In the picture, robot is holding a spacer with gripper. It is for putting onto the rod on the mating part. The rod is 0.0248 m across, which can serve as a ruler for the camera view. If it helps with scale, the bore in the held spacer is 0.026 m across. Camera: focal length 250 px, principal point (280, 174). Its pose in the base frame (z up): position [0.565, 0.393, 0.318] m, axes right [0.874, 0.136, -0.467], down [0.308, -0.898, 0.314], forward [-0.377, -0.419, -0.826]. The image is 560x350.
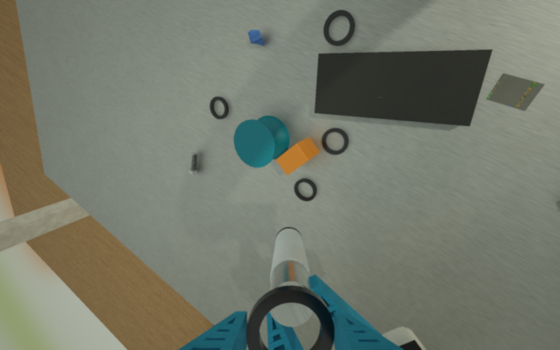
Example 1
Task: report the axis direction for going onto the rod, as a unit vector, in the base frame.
[-0.36, -0.40, -0.84]

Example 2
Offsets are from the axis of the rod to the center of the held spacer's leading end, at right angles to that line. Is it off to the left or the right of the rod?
left

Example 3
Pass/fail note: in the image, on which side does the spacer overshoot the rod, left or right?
Left

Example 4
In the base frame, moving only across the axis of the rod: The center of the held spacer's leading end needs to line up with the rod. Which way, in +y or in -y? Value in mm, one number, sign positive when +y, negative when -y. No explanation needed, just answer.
-4.0

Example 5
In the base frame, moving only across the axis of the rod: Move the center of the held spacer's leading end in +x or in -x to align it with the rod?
+x

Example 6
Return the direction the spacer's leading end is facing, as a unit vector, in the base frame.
[-0.42, -0.41, -0.81]

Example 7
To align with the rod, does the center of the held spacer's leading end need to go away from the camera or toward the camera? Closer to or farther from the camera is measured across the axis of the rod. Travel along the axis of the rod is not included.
Away

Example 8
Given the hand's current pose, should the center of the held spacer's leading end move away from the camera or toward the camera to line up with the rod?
Away

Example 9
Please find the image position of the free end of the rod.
(291, 304)

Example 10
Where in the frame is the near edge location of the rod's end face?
(290, 281)

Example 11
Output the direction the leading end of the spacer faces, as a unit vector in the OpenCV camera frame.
[-0.04, -0.01, 1.00]

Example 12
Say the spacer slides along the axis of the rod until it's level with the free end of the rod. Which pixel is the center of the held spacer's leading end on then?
(289, 295)

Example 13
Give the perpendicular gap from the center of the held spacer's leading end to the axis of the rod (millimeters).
4.8 mm
